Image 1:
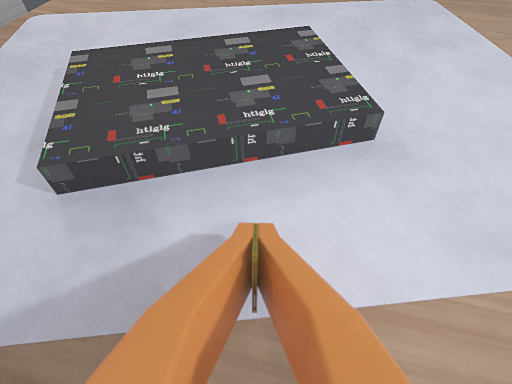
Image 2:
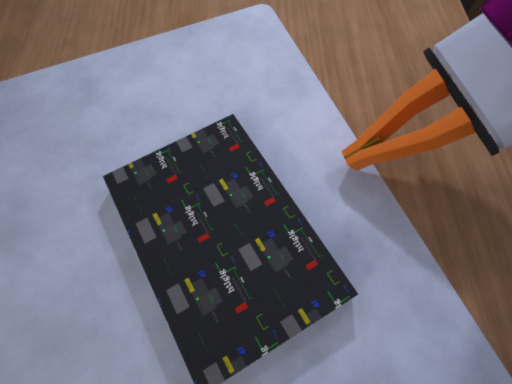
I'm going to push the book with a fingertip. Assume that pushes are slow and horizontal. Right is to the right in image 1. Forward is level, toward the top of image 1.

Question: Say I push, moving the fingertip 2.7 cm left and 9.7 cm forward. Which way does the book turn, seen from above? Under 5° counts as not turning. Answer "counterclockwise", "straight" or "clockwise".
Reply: straight

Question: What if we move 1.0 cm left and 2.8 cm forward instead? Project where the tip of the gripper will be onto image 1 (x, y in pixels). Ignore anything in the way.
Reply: (236, 200)

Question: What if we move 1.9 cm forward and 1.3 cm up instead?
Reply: (255, 197)

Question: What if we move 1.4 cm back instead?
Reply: (255, 274)

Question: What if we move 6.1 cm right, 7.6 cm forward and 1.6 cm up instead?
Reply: (357, 121)
